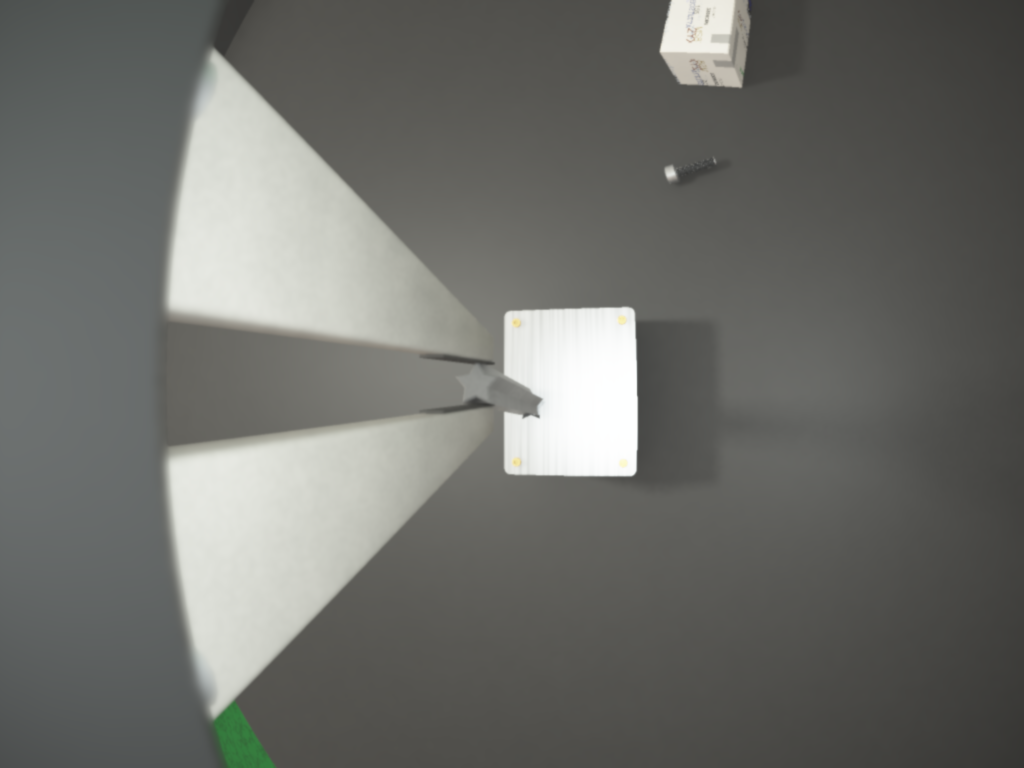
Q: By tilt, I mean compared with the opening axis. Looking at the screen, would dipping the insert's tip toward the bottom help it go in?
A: No

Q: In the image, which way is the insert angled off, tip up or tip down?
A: Tip down

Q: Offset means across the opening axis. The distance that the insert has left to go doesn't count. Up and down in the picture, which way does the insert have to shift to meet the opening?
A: Down

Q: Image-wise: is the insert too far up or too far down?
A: Too far up
